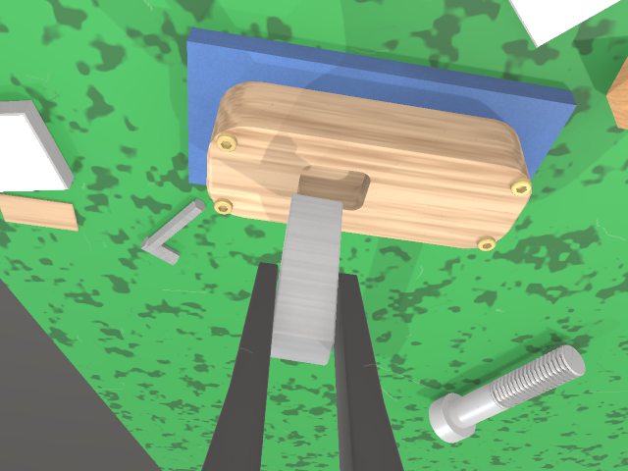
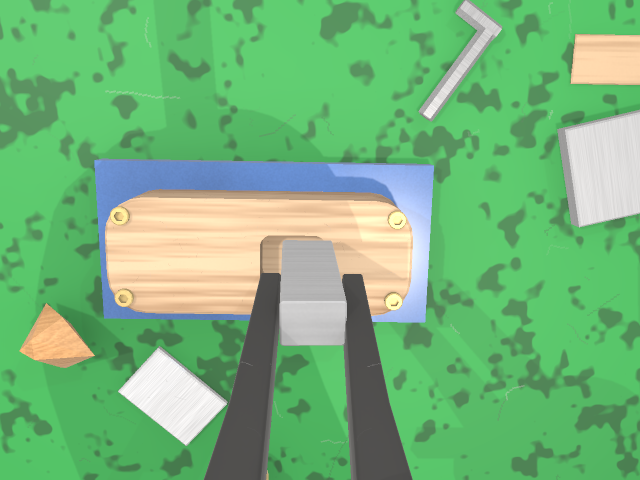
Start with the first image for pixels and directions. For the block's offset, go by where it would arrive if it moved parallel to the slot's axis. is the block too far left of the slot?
yes

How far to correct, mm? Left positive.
-5 mm

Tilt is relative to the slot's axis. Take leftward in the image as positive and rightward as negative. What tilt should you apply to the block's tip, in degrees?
2°

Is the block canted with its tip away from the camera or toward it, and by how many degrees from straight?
Tip away from the camera, 5°

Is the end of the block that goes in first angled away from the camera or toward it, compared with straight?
away

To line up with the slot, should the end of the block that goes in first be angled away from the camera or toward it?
toward

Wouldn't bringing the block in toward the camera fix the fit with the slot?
Yes

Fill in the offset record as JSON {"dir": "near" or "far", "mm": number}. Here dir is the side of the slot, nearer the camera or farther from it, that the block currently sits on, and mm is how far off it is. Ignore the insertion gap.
{"dir": "far", "mm": 2}

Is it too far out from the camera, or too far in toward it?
Too far out from the camera, 2 mm.
